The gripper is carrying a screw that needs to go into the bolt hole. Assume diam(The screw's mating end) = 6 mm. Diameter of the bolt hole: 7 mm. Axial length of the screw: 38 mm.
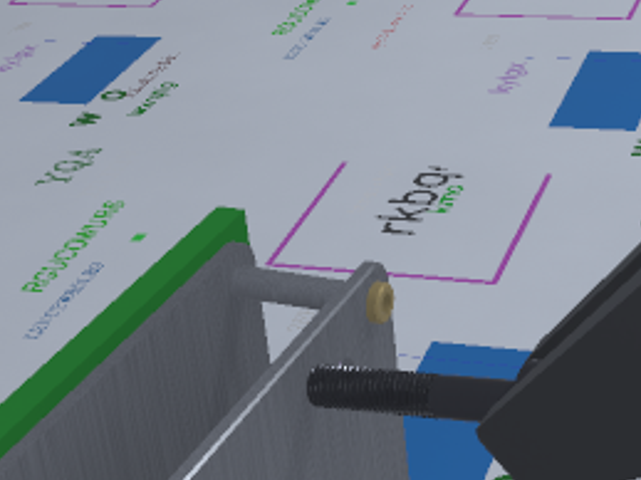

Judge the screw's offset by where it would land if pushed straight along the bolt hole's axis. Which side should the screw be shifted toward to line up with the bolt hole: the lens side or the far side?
the far side

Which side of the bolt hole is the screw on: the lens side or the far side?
the lens side

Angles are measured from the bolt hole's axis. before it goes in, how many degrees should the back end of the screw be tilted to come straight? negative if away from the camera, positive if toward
-9°

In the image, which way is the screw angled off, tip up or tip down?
Tip down

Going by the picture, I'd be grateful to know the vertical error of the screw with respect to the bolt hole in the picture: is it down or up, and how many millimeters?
Down, 1.2 mm

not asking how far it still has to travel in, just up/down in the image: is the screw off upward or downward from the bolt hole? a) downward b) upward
a

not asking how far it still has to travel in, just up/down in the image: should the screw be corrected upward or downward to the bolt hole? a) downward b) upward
b
